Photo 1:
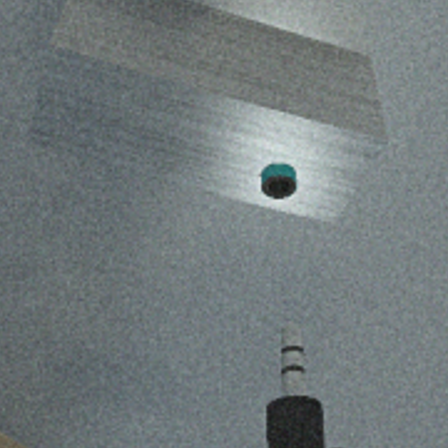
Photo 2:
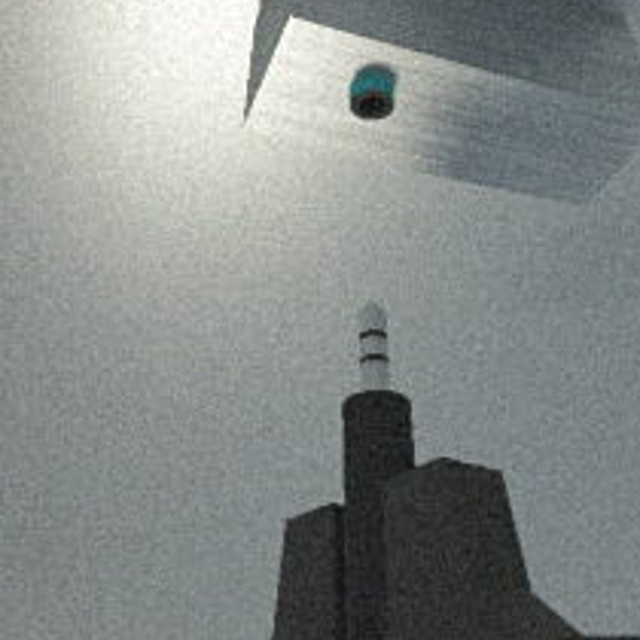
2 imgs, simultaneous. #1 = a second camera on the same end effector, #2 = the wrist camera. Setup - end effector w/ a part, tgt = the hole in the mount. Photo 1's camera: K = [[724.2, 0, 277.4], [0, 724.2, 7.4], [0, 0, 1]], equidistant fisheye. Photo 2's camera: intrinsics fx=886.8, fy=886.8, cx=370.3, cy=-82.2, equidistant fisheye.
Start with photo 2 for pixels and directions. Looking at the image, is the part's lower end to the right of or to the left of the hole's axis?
left

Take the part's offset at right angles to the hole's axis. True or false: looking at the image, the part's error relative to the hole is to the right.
False

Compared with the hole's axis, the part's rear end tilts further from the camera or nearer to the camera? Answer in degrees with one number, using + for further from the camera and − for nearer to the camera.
-1

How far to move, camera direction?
3.2 mm toward the camera.
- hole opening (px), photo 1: (279,187)
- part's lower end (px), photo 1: (291,328)
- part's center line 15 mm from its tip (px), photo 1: (294,413)
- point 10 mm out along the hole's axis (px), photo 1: (280,226)
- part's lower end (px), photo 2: (372,308)
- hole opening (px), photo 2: (372,105)
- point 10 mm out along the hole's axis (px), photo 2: (374,154)
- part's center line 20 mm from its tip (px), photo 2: (378,449)
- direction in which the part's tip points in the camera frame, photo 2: [-0.04, -0.53, 0.84]
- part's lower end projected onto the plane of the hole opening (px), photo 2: (365,120)
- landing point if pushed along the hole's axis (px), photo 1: (284,175)
